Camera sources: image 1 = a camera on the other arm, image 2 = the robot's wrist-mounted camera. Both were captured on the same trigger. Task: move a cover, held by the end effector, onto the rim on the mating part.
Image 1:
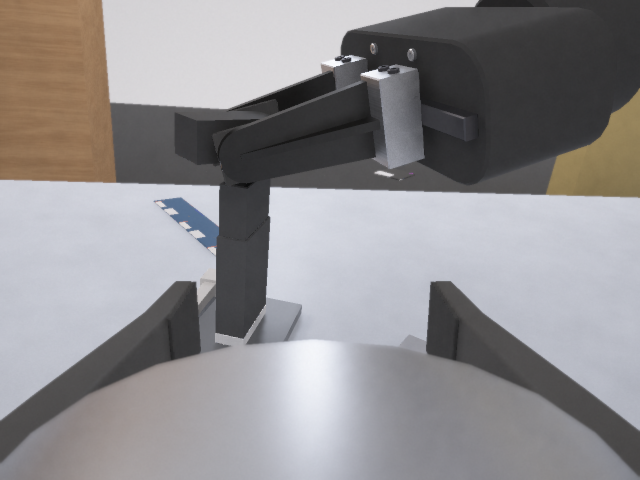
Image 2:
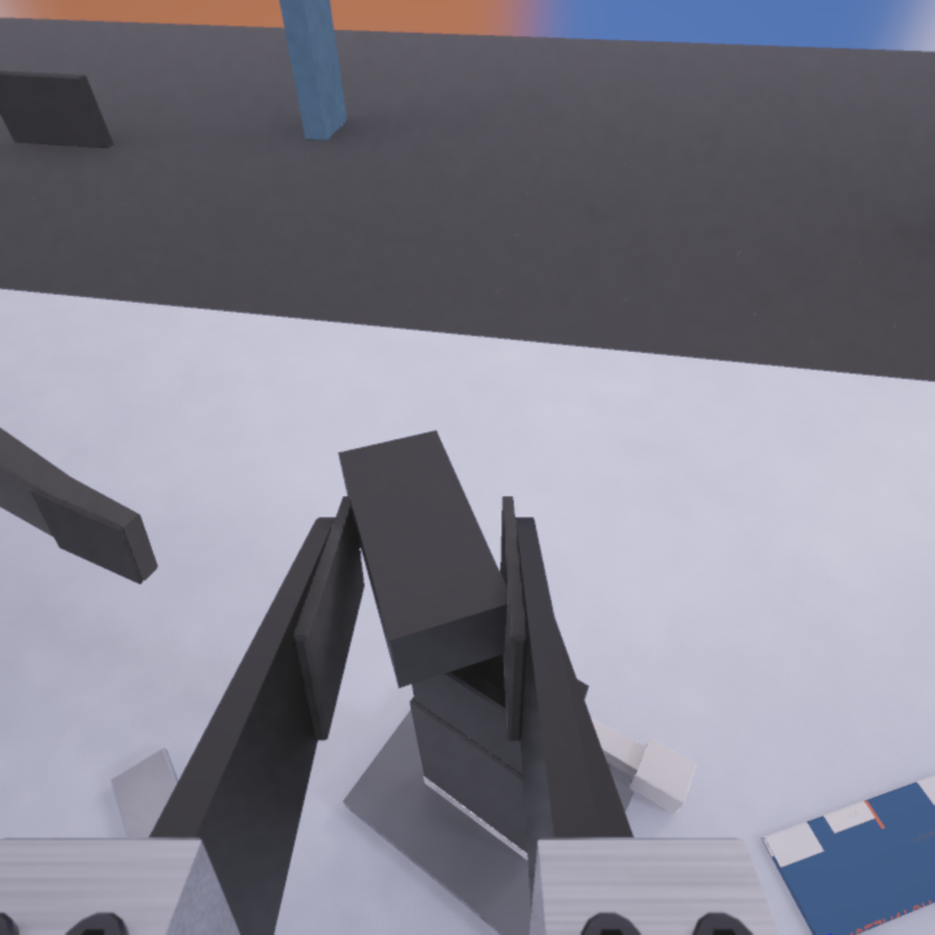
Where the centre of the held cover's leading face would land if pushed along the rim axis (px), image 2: (426, 612)
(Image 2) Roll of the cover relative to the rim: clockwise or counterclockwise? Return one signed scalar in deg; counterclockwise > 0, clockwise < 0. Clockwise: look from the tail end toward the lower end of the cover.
-37
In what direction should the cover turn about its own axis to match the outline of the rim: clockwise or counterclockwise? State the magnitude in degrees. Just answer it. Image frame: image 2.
37° counterclockwise
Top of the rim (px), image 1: (246, 176)
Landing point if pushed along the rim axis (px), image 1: (228, 186)
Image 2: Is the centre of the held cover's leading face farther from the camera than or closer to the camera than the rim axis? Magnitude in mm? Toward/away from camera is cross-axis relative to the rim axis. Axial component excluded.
12 mm farther
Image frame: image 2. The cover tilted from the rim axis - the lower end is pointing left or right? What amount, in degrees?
1° left
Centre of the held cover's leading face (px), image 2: (421, 575)
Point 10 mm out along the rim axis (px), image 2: (495, 640)
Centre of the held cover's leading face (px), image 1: (228, 156)
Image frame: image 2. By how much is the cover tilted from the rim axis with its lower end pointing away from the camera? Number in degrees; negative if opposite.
1
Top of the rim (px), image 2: (494, 666)
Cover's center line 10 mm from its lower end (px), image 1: (229, 131)
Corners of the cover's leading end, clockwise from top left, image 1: (174, 154), (255, 148), (279, 157), (196, 165)
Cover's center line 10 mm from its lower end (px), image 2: (418, 543)
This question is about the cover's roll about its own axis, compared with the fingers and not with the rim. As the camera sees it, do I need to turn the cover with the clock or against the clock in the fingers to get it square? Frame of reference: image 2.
with
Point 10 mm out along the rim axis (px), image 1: (247, 155)
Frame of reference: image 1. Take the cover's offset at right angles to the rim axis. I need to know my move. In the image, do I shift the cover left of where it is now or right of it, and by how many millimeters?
Right of it, 8 mm
